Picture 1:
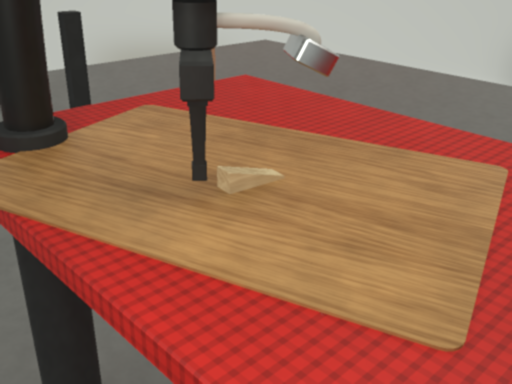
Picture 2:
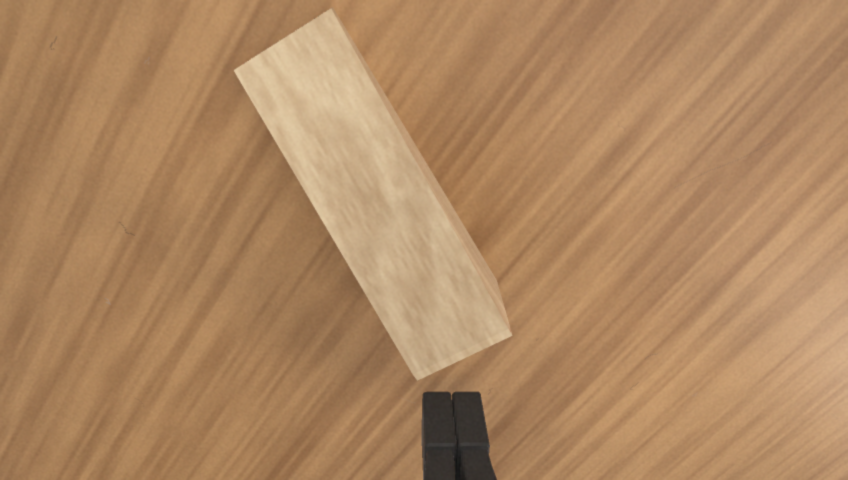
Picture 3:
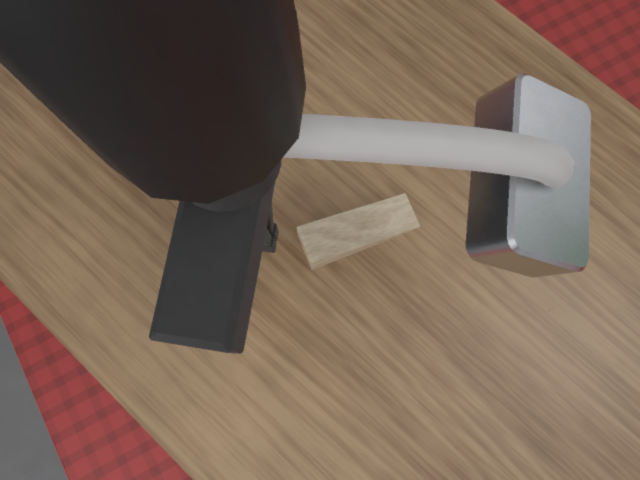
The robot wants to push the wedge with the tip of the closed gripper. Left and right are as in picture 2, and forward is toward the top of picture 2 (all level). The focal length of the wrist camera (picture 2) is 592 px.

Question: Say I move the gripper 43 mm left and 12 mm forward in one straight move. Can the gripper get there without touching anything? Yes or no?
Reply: Yes

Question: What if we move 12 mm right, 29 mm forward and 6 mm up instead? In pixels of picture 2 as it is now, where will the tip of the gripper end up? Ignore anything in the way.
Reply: (511, 333)

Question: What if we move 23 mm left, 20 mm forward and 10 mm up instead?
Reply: (351, 382)

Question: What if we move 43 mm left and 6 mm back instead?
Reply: (282, 437)

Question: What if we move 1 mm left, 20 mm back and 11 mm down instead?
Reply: (443, 440)

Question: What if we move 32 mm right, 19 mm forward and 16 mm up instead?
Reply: (605, 394)

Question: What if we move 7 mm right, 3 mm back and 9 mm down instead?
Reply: (474, 399)
